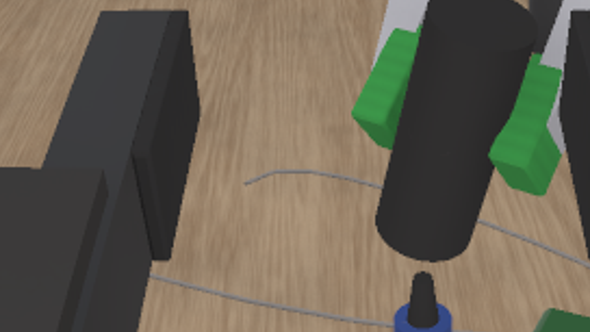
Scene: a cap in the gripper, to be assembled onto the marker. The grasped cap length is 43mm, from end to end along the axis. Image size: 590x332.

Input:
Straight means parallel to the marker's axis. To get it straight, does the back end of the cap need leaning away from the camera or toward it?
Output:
Away from the camera

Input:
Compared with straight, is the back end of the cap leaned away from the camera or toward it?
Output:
Toward the camera

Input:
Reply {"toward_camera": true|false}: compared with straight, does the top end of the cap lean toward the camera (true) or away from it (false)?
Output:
{"toward_camera": true}

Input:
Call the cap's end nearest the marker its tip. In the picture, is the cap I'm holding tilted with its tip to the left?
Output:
Yes

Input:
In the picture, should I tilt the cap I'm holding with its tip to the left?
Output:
No

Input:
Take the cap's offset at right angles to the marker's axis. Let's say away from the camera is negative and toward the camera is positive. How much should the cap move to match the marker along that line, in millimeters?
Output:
-3.0 mm

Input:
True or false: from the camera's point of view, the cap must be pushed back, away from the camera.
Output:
True

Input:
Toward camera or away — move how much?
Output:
3.0 mm away from the camera.
